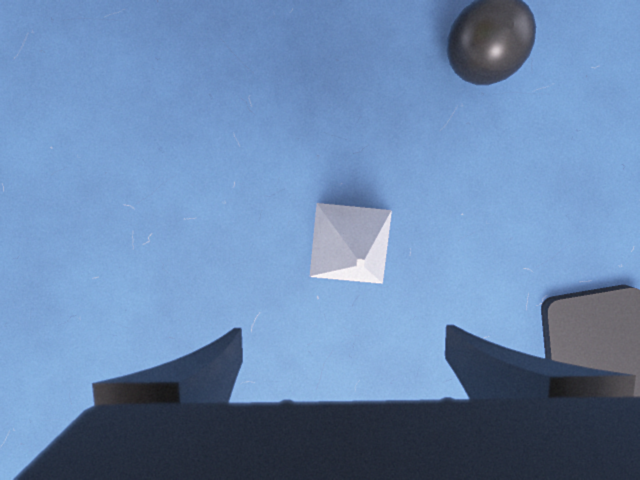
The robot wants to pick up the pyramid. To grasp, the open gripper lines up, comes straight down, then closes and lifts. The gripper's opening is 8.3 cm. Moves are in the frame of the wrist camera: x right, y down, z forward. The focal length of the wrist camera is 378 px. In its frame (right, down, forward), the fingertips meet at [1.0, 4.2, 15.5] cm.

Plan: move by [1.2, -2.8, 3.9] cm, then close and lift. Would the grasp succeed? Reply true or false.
false

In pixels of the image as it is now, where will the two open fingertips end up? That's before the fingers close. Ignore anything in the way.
[281, 268] and [443, 266]

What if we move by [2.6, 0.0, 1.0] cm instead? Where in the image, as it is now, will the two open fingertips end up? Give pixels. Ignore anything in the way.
[306, 337] and [496, 335]

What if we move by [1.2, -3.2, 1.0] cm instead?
[275, 263] and [465, 261]

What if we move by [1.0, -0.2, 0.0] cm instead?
[266, 340] and [468, 337]

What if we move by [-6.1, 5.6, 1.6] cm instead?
[114, 459] and [298, 456]
